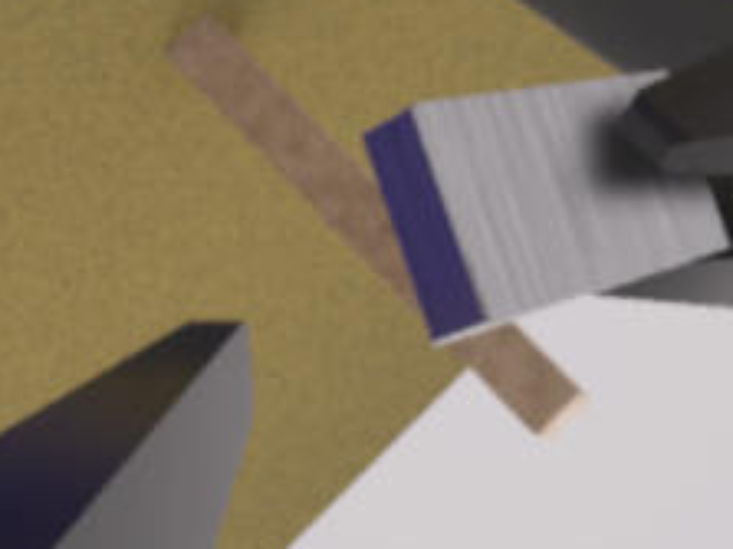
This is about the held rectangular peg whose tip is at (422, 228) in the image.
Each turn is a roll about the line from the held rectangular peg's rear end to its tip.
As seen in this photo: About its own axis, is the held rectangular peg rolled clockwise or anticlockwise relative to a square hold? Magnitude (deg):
Clockwise, 30 degrees

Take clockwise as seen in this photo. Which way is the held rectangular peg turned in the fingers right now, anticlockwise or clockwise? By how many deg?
Clockwise, 30 degrees
